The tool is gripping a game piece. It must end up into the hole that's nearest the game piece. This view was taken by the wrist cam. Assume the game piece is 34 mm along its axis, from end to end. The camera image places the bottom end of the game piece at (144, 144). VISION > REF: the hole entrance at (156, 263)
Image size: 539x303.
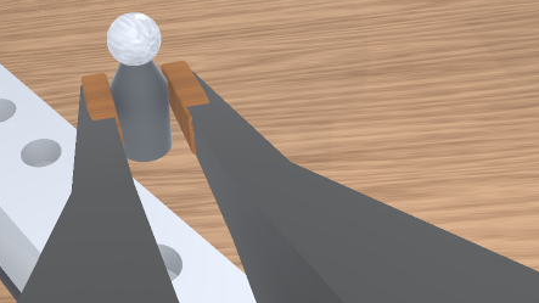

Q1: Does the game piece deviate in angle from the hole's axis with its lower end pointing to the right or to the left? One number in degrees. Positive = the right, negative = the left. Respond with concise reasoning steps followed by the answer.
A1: Lower end at (144, 144)
30 mm back along its center line: (133, 34)
If it were straight, that would be at (133, 34)
The difference has a component of 0.1 px to the left
At about 5.0 px/mm, that's 0.1 / 5.0 = 0.0 mm
Its top leans asin(0.0 / 30) = 0° that way
Final answer: 0
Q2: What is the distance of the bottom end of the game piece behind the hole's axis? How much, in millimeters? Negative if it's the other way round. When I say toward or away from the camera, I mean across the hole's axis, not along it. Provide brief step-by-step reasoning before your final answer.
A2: Lower end at (144, 144), hole at (156, 263)
Gap along the axis ≈ 40.1 mm
Pushed straight in, it lands at (156, 263)
Its miss has a component of 0.1 px away from the viewer
Scale that way ≈ 3.18 px/mm
Offset = 0.1 / 3.18 = 0.0 mm
Final answer: 0.0
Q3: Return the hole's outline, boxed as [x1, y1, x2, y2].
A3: [131, 243, 182, 284]
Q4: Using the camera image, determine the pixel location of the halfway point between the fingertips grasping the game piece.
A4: (135, 83)
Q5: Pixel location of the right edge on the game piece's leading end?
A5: (169, 142)
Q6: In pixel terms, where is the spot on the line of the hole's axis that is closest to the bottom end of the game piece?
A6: (144, 144)
